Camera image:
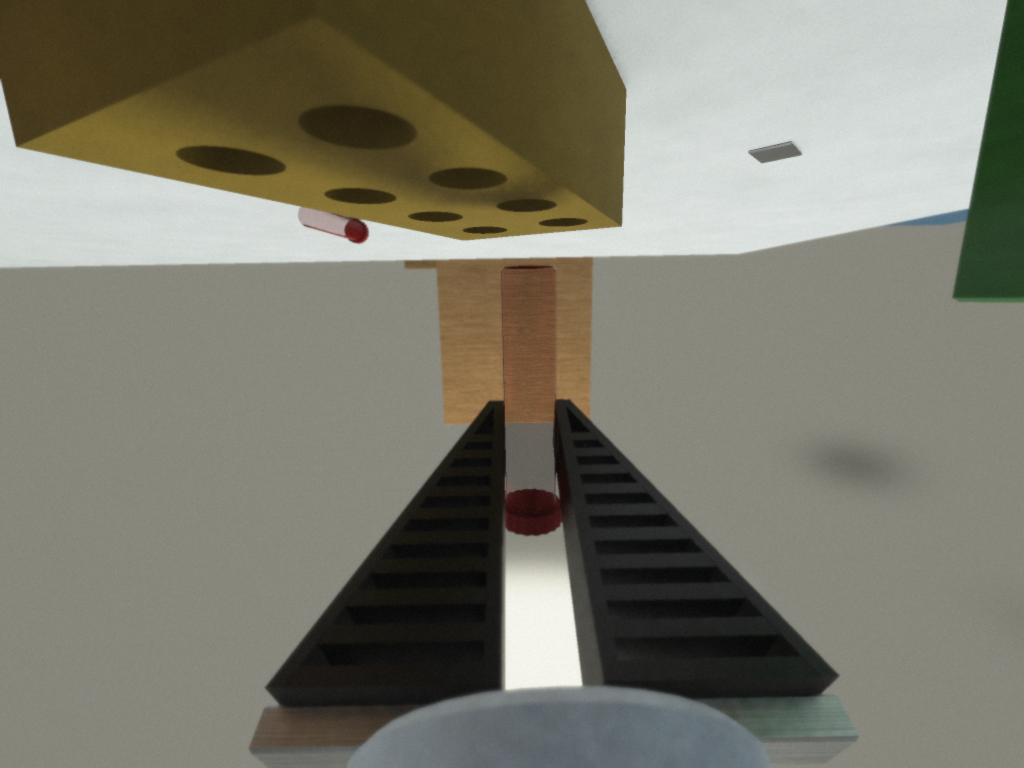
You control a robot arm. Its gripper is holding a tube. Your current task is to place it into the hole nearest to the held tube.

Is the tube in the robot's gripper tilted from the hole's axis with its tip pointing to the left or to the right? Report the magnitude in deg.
0°
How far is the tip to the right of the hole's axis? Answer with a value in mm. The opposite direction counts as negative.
+0.4
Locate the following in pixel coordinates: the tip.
[528, 267]
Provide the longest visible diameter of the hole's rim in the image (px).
60
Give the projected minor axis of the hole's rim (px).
13
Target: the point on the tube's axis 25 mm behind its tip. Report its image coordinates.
[529, 357]
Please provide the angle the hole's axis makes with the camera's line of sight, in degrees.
79
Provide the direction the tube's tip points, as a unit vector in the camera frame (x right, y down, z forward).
[-0.02, -0.98, -0.20]
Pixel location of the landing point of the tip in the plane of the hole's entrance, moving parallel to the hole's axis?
[527, 205]
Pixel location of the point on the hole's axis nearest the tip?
[527, 267]
